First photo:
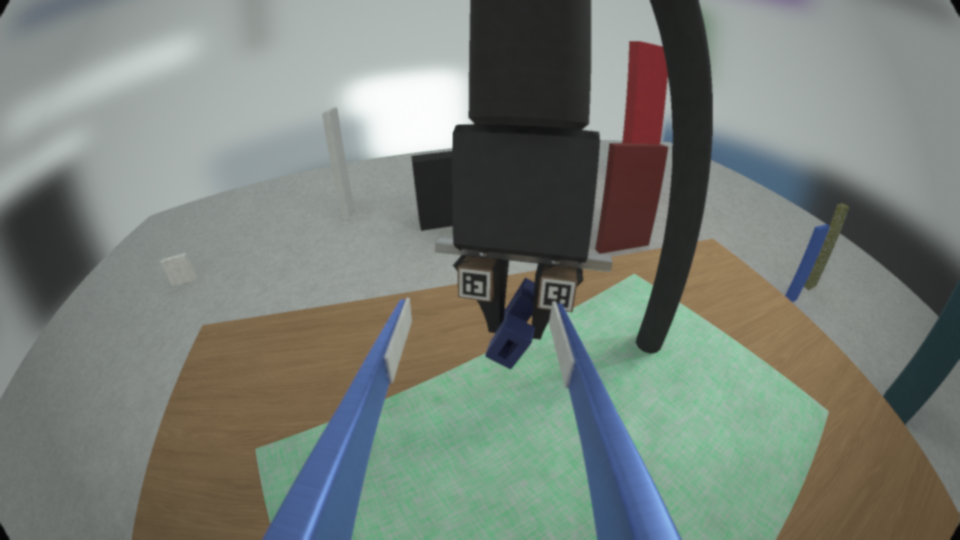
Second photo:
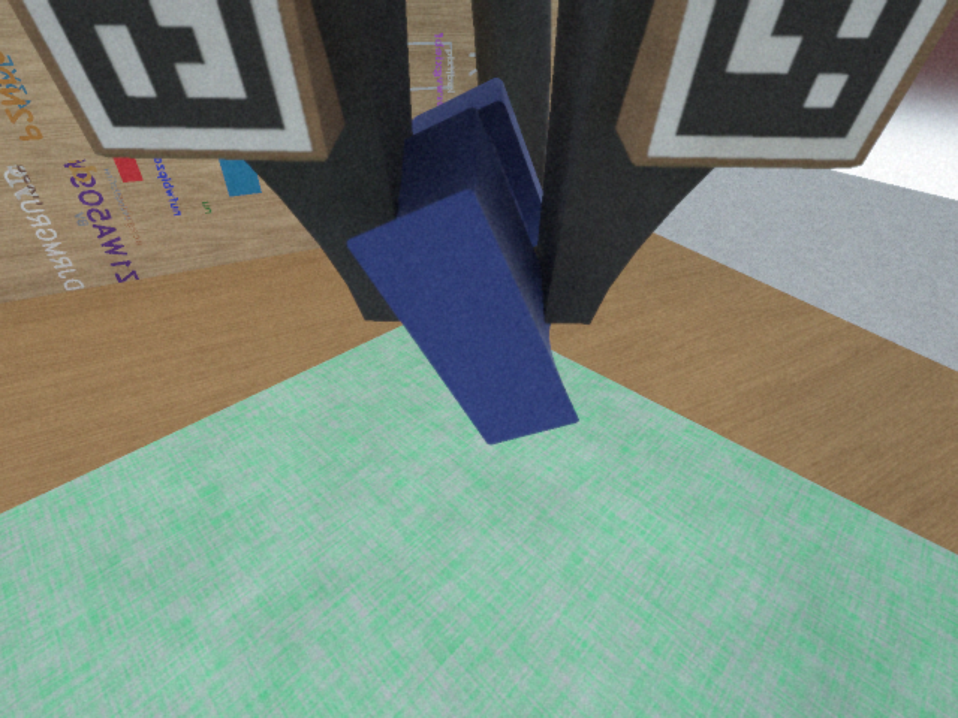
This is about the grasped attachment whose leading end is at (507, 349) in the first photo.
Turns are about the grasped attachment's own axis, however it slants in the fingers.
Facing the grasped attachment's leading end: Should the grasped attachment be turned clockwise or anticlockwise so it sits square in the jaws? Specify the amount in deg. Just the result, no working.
25° anticlockwise
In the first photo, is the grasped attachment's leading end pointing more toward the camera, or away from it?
Toward
